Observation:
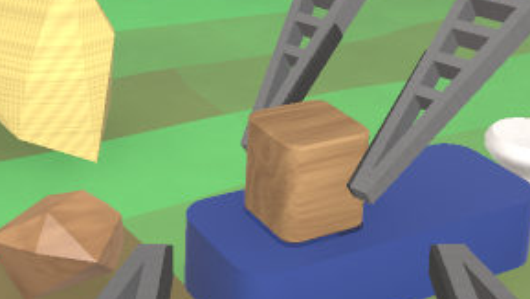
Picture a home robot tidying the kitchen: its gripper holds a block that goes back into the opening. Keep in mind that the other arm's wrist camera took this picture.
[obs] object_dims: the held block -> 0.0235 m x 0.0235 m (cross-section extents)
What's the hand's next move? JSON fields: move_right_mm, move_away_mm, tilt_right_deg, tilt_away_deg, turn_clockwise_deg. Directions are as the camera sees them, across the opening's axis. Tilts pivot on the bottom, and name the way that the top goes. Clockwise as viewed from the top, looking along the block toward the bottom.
{"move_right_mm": 0.1, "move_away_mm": 0.1, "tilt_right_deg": 0, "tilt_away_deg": 0, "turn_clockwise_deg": 0}

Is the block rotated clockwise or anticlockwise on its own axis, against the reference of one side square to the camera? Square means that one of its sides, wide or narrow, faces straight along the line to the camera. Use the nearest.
anticlockwise

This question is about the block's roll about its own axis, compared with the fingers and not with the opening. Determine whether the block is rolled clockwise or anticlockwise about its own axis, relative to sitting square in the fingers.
clockwise

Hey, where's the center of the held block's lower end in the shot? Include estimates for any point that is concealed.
(302, 214)

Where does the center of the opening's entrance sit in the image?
(302, 216)

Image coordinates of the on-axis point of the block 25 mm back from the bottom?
(308, 122)

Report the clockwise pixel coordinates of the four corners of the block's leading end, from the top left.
(242, 204), (314, 186), (363, 225), (288, 245)

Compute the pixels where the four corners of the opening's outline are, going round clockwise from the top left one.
(236, 205), (316, 185), (370, 228), (287, 251)

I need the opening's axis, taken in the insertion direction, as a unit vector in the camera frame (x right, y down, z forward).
[-0.04, 0.95, 0.31]

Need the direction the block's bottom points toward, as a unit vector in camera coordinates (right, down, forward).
[-0.05, 0.95, 0.31]

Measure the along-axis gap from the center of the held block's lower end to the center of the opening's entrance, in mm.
0.6 mm

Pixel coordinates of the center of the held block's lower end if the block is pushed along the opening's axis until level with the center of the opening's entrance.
(302, 216)

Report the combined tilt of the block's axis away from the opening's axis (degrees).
0.0°
